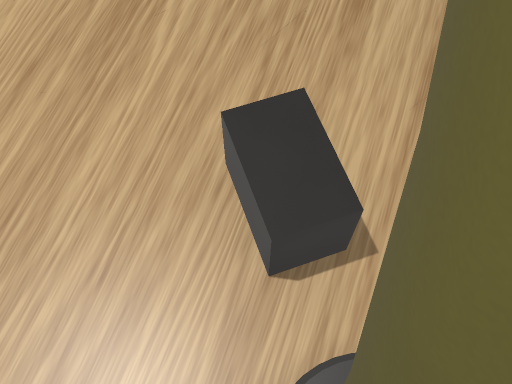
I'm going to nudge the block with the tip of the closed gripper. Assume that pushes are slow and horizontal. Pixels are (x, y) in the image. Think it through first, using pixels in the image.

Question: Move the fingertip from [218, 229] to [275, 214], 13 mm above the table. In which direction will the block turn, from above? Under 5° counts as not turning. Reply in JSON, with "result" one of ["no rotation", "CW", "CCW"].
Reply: Center of mass: [286, 183]
Looking along the push, its line passes 9 mm right of the center of mass.
Pushing on the right turns it counterclockwise.
Answer: {"result": "CCW"}
